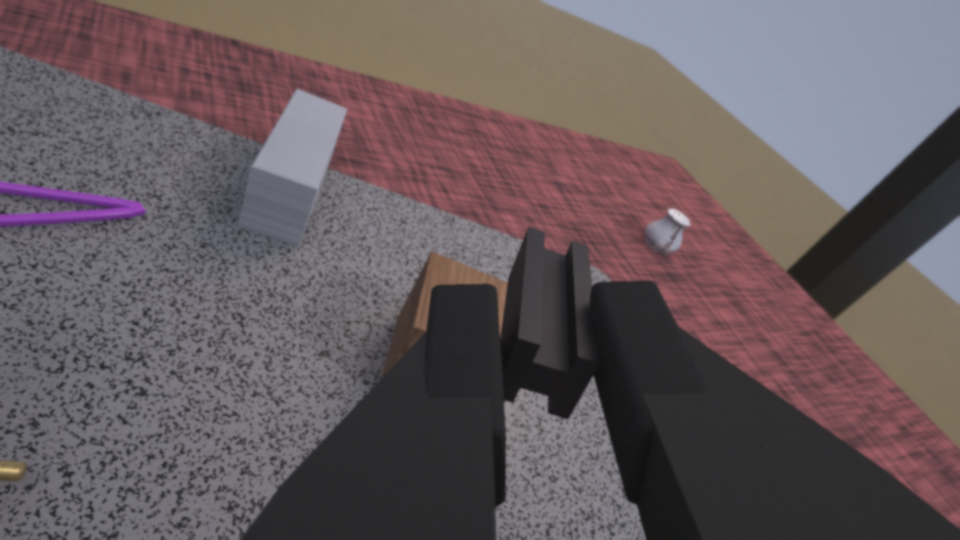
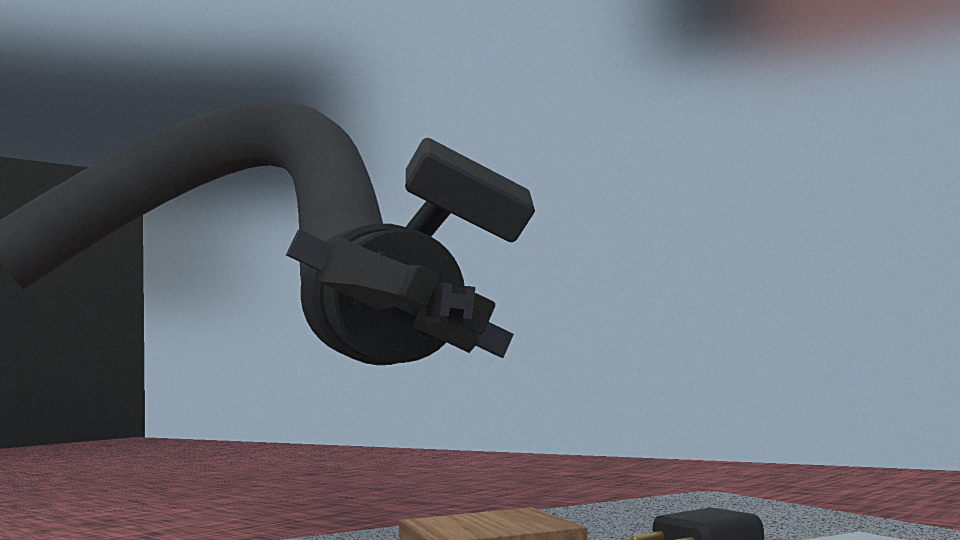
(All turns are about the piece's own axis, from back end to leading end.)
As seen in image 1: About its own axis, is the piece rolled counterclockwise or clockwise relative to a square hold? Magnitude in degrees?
Clockwise, 18 degrees
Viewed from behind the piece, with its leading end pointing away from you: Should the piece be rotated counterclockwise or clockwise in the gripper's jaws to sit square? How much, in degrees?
Counterclockwise, 18 degrees
